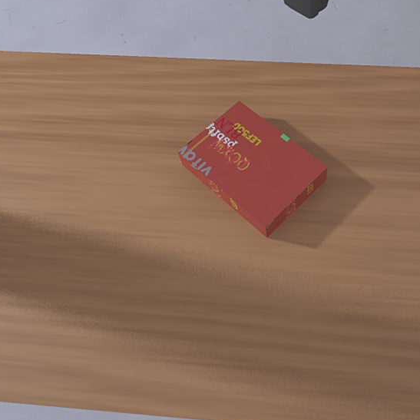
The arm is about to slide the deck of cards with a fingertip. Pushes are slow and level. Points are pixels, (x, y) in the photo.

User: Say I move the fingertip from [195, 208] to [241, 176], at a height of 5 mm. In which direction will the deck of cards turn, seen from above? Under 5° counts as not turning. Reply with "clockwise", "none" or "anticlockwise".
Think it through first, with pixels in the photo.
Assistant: In the photo, it goes mostly right.
The center of mass is at [252, 165].
The push's line passes through the center of mass.
Pushing right, through the center of mass, slides it with almost no turn.
Answer: none
